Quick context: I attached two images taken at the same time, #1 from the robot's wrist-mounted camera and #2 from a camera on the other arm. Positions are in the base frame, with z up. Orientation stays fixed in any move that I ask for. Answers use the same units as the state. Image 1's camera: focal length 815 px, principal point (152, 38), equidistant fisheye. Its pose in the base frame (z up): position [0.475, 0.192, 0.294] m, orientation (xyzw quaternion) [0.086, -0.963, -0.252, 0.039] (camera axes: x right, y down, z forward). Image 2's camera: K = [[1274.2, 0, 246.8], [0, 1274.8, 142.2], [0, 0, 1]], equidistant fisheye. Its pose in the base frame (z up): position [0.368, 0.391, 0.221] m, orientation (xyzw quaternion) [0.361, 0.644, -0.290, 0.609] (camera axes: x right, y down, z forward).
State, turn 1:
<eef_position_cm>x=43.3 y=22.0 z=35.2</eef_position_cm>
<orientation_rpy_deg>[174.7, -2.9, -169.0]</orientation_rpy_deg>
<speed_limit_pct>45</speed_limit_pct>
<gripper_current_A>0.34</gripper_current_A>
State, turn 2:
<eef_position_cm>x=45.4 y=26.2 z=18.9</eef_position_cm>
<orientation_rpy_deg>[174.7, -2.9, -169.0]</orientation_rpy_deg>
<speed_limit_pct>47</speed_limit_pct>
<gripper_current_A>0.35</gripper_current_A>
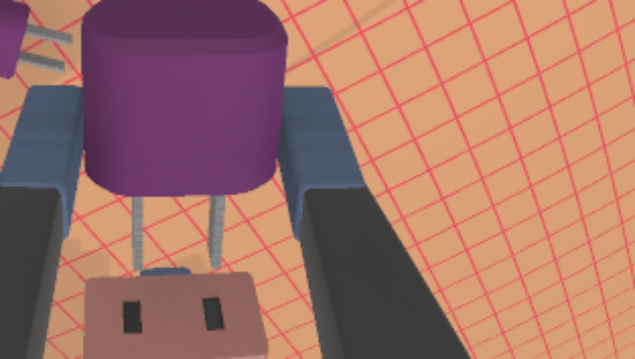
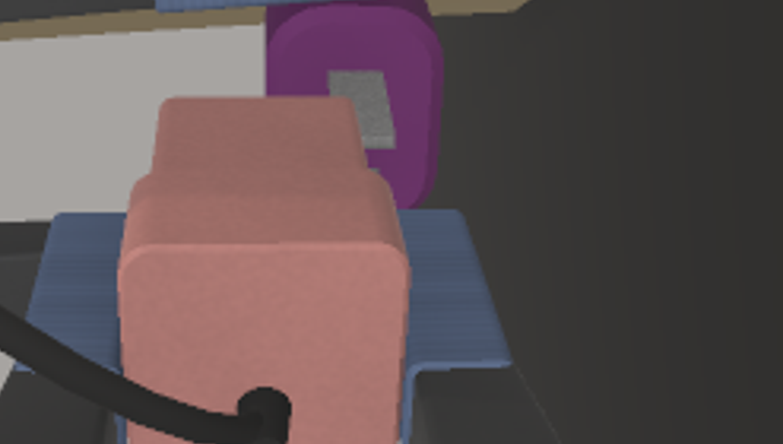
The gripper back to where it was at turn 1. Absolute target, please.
x=43.3 y=22.0 z=35.2
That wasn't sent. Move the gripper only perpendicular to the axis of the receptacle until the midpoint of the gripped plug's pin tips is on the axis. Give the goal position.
x=45.5 y=26.1 z=20.0
